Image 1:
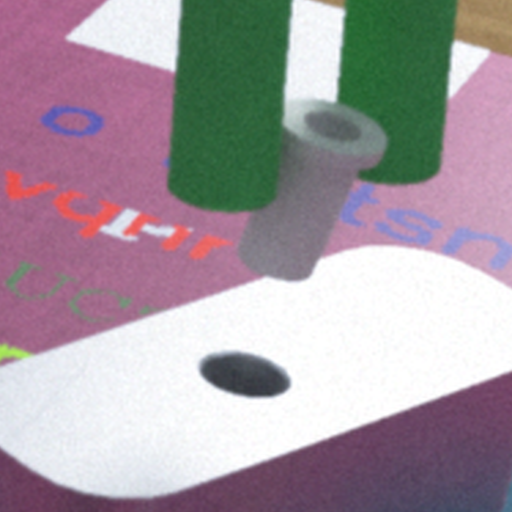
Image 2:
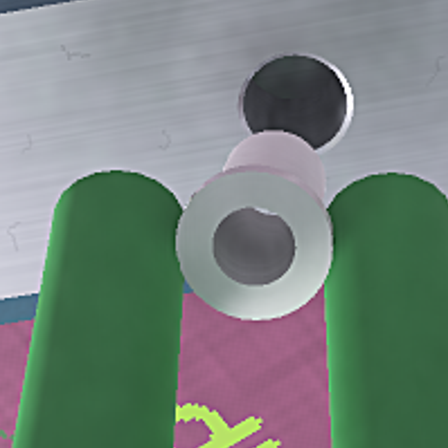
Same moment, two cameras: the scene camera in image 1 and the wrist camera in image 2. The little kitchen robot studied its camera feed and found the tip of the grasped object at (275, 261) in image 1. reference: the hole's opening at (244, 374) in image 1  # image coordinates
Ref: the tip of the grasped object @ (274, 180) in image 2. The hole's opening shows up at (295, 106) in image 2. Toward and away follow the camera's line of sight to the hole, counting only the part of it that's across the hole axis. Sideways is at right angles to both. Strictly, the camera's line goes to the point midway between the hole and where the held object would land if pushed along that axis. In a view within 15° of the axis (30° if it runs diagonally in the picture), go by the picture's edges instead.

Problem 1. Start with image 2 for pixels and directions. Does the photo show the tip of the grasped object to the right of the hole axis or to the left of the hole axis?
Left
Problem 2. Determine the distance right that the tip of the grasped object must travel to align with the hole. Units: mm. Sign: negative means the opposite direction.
+2.3
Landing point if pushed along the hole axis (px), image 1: (250, 363)
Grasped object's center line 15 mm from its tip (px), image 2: (259, 230)
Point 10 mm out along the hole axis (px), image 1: (261, 305)
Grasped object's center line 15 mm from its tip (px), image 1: (319, 157)
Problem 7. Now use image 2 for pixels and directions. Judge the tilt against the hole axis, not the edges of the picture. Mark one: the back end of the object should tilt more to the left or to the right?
right
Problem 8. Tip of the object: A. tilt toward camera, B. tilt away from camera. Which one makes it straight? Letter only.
A
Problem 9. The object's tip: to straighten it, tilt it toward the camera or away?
Toward, by 6°.
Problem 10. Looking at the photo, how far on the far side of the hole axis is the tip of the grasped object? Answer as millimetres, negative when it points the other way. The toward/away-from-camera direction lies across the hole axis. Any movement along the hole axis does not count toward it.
+1.9
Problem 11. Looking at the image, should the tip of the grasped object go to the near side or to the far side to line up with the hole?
Near side
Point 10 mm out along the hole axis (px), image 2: (297, 141)
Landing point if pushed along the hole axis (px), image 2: (273, 125)
